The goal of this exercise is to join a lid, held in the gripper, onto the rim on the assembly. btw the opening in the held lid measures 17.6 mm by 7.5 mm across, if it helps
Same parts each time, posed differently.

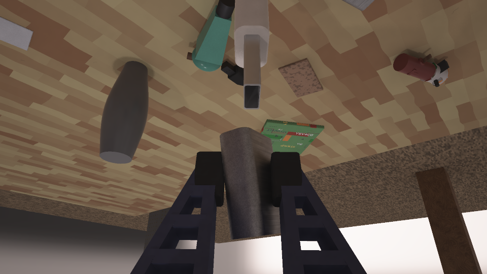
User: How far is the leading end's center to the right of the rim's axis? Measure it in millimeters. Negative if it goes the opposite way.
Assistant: -2.0
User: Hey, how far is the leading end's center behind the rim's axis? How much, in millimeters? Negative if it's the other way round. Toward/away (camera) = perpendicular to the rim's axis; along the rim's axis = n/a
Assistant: +0.3
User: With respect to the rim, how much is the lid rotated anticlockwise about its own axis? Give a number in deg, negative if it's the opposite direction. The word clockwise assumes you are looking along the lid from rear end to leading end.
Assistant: +30
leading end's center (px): (246, 137)

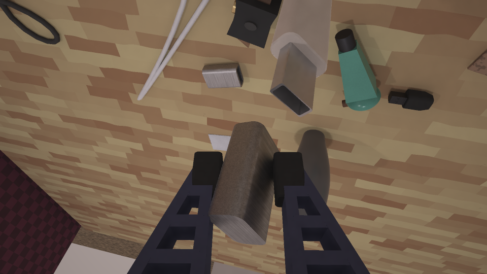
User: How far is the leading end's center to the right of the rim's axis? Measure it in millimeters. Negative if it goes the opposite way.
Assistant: -8.4
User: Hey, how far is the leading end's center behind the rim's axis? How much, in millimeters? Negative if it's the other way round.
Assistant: +10.3
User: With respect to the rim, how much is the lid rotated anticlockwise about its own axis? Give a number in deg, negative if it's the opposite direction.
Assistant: -24
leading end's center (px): (258, 141)

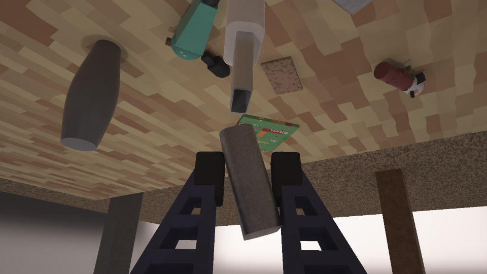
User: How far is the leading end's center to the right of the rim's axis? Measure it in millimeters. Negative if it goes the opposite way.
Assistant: -0.8
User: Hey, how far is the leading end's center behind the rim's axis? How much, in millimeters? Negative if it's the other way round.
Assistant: +8.2
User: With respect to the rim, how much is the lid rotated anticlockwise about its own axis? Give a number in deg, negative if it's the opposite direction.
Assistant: +7
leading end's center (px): (236, 138)

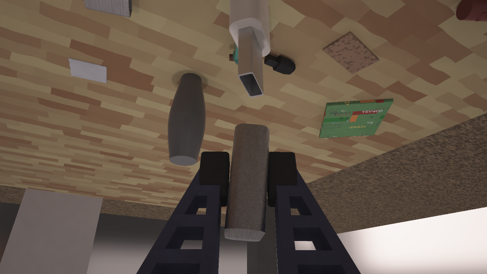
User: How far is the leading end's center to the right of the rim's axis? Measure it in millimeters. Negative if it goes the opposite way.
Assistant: -0.5
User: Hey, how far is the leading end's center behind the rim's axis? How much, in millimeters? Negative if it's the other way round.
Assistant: -3.4
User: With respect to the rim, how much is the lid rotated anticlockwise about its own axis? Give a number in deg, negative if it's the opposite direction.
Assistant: -22
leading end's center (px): (250, 138)

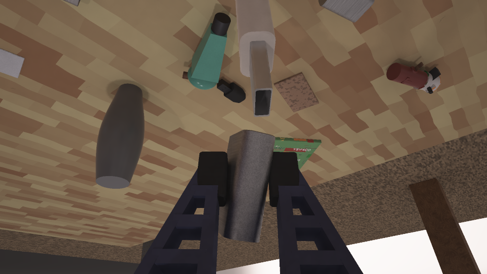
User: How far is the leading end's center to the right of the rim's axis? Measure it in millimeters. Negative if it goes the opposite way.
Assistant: -5.1
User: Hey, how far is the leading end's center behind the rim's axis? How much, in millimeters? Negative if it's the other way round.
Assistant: +1.6
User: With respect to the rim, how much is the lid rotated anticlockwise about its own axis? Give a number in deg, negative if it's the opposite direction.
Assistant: -19
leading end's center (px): (251, 136)

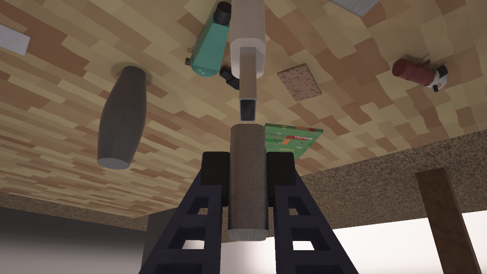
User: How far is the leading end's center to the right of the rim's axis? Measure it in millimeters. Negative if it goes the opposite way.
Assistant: 0.0
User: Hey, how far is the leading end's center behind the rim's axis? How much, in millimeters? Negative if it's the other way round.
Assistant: 0.0
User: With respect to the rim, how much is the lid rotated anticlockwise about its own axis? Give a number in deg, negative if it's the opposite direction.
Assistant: 0
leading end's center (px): (247, 138)

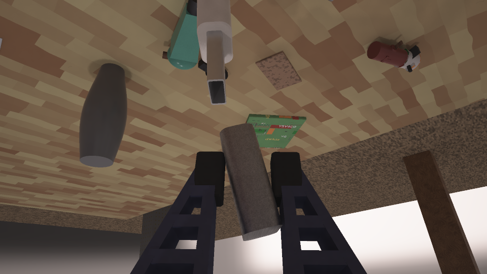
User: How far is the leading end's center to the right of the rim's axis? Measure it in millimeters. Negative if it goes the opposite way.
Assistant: +6.3
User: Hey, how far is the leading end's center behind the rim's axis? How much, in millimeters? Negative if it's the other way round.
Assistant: +0.2
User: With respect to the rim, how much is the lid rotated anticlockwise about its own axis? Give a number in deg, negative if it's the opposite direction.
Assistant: 0
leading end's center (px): (236, 138)

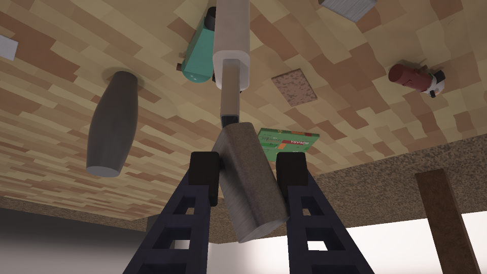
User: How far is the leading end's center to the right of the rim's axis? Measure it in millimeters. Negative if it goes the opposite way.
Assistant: +0.1
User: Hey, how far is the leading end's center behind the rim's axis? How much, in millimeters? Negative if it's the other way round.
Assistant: +2.0
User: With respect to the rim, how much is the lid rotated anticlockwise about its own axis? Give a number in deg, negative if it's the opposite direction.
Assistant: -21
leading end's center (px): (230, 139)
